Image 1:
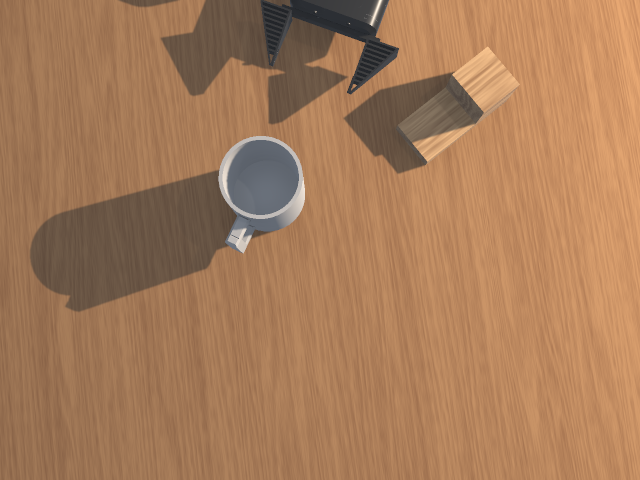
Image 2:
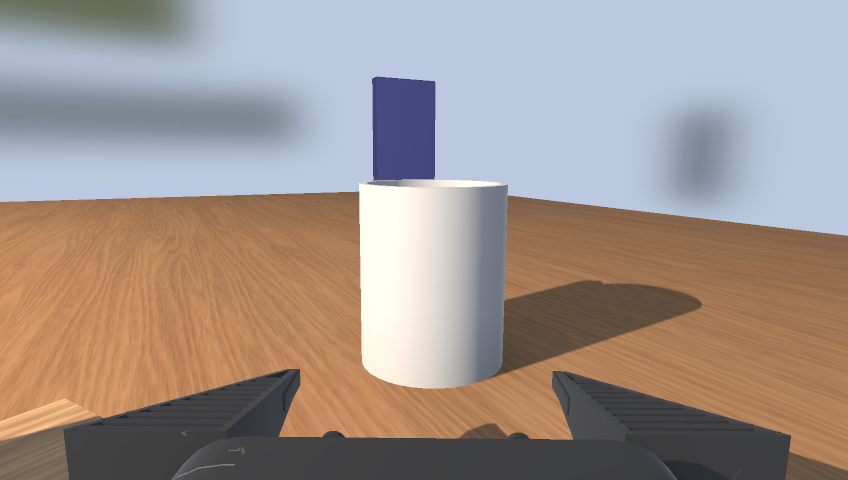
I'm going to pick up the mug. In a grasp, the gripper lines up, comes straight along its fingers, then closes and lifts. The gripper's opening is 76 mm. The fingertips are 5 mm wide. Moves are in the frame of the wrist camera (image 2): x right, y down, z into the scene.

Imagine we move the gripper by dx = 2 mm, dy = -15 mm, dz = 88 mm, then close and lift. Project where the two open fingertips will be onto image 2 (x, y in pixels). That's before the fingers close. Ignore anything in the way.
(349, 294) and (509, 296)

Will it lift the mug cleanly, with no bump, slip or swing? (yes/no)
no

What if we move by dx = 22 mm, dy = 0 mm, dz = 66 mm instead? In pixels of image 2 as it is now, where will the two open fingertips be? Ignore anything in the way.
(387, 335) and (563, 337)

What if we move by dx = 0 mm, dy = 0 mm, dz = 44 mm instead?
(328, 346) and (523, 347)

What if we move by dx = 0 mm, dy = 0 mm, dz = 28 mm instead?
(319, 356) and (532, 357)

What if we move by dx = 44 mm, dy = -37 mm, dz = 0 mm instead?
(445, 253) and (697, 254)

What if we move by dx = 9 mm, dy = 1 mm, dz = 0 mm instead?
(329, 381) and (581, 383)

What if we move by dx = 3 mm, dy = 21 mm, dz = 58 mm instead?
(342, 389) and (525, 390)

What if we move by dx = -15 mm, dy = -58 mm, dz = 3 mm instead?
(253, 187) and (501, 188)

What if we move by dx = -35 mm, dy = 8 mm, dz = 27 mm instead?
(220, 379) and (434, 381)
